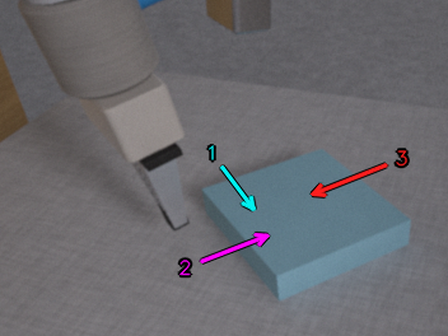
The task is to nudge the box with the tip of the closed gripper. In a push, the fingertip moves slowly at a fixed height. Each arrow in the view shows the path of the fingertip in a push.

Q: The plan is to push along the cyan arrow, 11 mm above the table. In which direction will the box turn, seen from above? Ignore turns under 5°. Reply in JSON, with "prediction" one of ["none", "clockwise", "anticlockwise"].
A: {"prediction": "anticlockwise"}
